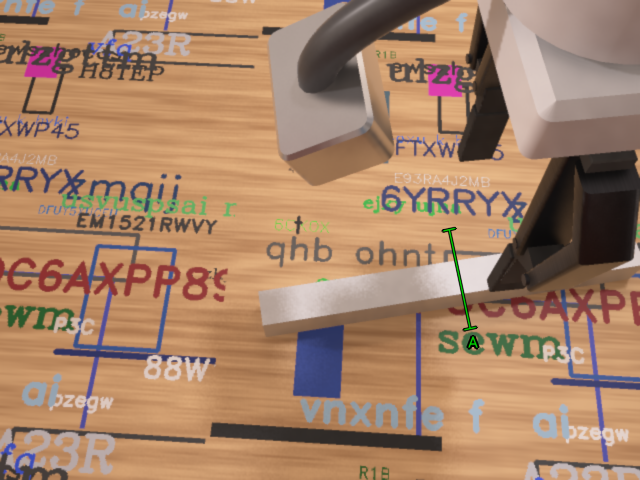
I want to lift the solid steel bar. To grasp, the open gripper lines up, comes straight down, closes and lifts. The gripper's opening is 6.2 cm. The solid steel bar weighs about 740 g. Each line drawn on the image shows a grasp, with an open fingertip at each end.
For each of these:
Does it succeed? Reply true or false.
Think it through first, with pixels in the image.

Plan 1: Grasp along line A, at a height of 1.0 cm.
Open fingertips: (449, 229) and (470, 328)
Way in: clear.
The fingers overlap it by 1.2 cm from their tips.
Width at the pads: 2.0 cm
Once gripped, the pads press on it head-on.
Weight: about 740 g
Center of mass: (449, 285), 0.6 cm horizontally from the middle of where it's gripped
The pads can hold that.
Answer: true
